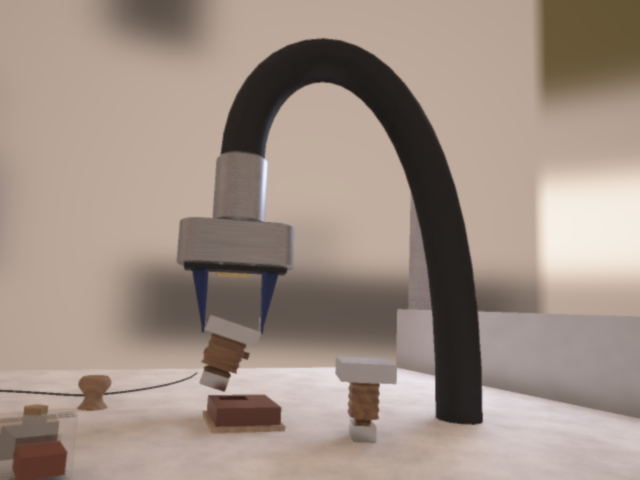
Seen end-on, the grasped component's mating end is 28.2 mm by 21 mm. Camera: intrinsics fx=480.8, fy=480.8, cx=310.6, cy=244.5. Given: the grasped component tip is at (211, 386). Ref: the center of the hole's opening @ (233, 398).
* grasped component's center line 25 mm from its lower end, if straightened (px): (213, 362)
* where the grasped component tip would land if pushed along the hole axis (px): (211, 394)
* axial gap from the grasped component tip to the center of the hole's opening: 8 mm
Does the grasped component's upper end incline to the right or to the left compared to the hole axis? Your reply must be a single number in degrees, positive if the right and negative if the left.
16
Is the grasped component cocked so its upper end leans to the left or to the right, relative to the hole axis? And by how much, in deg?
16° right
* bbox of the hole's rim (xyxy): [217, 396, 248, 400]
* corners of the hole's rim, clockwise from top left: (217, 396), (244, 396), (248, 399), (220, 400)
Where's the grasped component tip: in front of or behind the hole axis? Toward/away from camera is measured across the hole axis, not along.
behind
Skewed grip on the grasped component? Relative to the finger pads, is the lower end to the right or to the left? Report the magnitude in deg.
17° left
